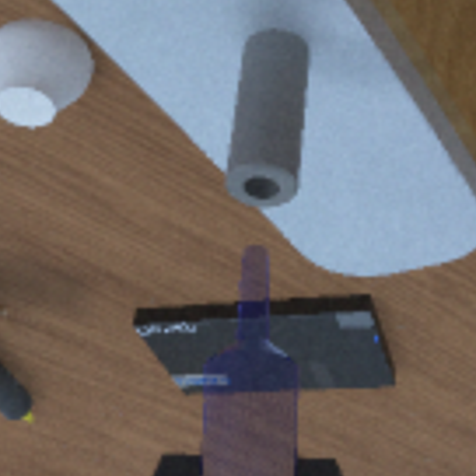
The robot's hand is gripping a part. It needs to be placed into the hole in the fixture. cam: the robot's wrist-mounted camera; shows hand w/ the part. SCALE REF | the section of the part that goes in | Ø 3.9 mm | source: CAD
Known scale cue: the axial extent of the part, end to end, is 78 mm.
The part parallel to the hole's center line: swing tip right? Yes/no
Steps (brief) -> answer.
Tip at (255, 251)
20 mm back along its center line: (250, 407)
If it were straight, that would be at (239, 401)
The difference has a component of 12.3 px right
At about 8.92 px/mm, that's 12.3 / 8.92 = 1.4 mm
Its tail end leans asin(1.4 / 20) = 4° that way, so its tip points left
Answer: yes

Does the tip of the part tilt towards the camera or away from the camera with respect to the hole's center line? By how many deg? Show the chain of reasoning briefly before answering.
If it were straight, the part would be seen about 57° from end-on
It's seen about 62° from end-on
Its tail end leans 62 - 57 = 5° away from the camera, so its tip points towards the camera
Answer: 5° towards

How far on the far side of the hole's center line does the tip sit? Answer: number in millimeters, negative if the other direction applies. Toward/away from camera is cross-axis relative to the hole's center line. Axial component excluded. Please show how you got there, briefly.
Tip at (255, 251), hole at (261, 188)
Gap along the axis ≈ 7.7 mm
Pushed straight in, it lands at (261, 199)
Its miss has a component of 11.6 px away from the camera
Scale that way ≈ 4.76 px/mm
Offset = 11.6 / 4.76 = 2.4 mm
Answer: 2.4

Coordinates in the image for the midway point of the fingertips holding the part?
(249, 468)

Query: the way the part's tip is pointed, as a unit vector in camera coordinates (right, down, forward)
[0.03, -0.96, 0.28]

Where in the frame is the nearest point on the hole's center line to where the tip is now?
(255, 240)
